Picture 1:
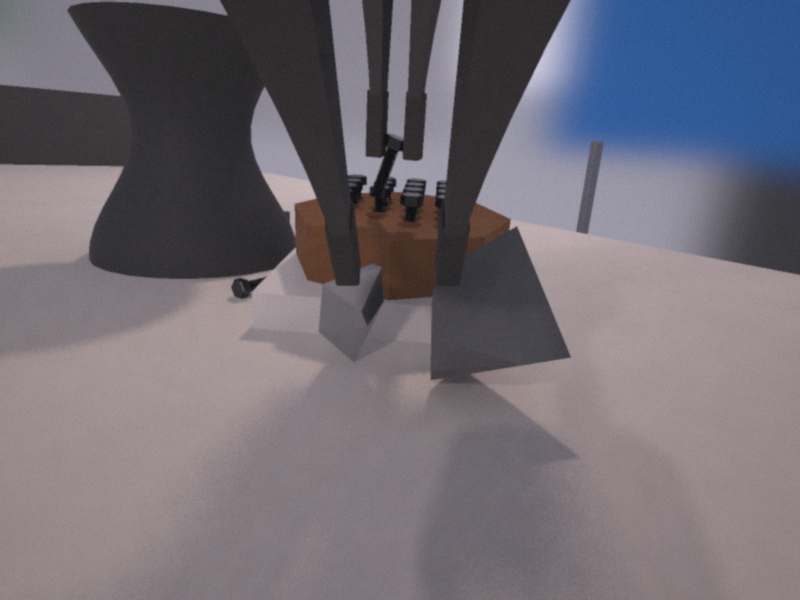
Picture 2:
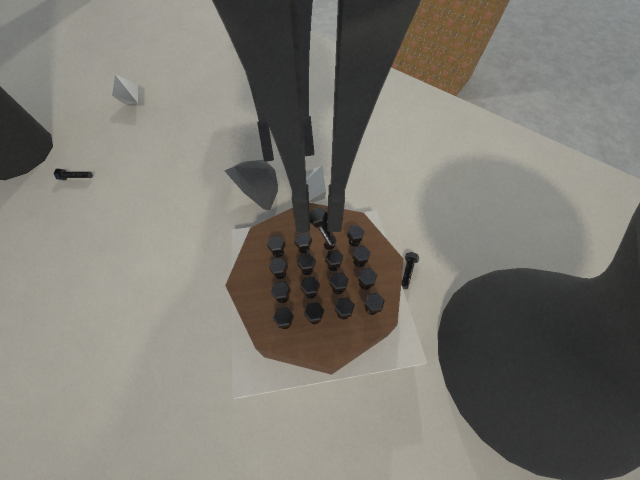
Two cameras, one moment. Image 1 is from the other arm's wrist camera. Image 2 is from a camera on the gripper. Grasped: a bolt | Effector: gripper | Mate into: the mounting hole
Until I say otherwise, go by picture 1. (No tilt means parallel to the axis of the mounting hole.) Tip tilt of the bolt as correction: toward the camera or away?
As correction, the tip should be tilted 6.3° toward the camera.
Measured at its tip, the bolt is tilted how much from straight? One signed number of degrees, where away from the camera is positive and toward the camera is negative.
+6.3°
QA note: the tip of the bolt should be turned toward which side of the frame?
Right
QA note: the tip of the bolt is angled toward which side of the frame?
Left
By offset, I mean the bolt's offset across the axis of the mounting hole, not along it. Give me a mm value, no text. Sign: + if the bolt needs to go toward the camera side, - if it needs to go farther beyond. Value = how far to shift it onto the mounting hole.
3.5
